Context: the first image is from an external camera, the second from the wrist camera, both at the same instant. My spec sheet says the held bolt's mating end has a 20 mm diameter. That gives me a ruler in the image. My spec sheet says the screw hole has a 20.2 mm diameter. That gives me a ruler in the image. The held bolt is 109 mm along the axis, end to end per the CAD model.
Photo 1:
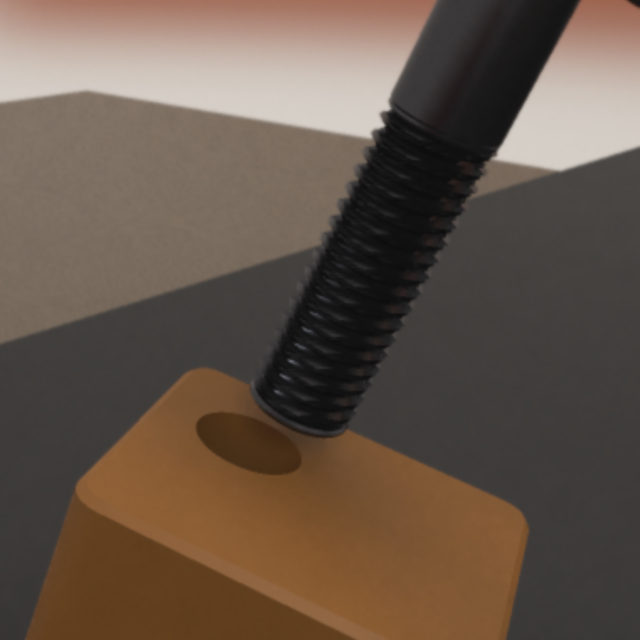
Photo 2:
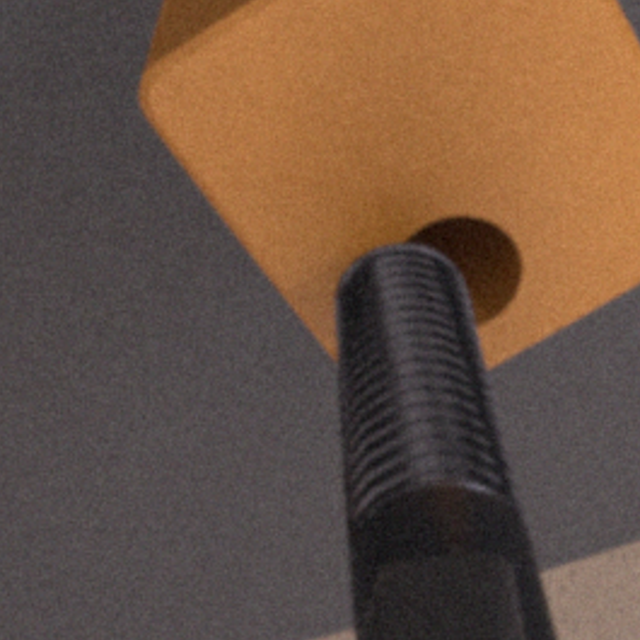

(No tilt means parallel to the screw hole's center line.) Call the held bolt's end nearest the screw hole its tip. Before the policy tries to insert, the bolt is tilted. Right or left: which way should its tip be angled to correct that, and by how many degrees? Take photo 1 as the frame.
Right, 4 degrees

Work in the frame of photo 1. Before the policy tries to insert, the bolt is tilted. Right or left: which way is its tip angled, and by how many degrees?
Left, 4 degrees

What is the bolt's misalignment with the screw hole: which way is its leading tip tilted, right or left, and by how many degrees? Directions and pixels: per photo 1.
Left, 4 degrees

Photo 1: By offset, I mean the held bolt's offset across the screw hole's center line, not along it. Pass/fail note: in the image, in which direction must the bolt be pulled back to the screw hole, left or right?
Left

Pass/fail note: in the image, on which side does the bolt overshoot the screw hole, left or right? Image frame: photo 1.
Right

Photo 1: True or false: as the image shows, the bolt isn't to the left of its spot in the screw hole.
True

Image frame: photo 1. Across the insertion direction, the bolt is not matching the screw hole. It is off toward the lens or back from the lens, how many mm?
Back from the lens, 7.3 mm.

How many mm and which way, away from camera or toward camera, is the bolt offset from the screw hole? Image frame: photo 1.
7.3 mm away from the camera.
